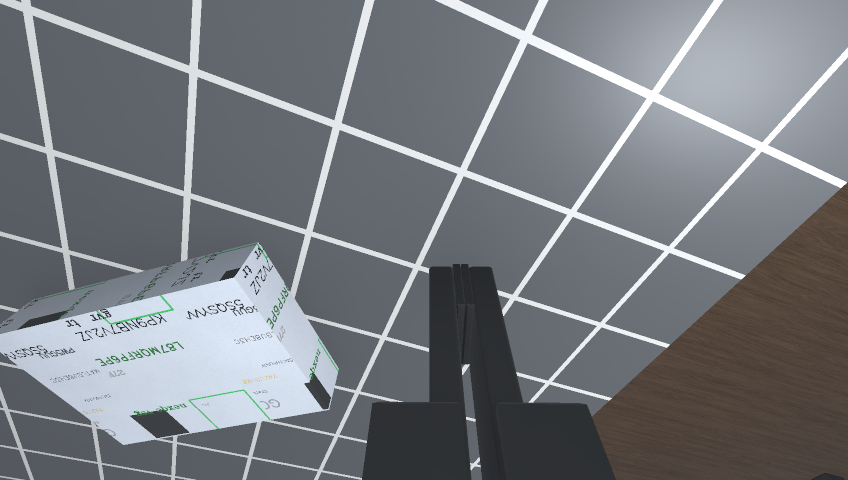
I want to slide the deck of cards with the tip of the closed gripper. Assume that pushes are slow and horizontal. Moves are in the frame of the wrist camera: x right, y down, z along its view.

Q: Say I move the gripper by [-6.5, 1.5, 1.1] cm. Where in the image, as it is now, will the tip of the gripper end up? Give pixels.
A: [267, 333]

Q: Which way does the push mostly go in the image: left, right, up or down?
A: left

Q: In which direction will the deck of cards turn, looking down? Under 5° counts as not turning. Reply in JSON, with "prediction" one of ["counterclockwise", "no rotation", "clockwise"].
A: {"prediction": "no rotation"}

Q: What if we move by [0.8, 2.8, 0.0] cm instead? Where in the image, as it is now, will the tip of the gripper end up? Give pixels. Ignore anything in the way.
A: [483, 381]
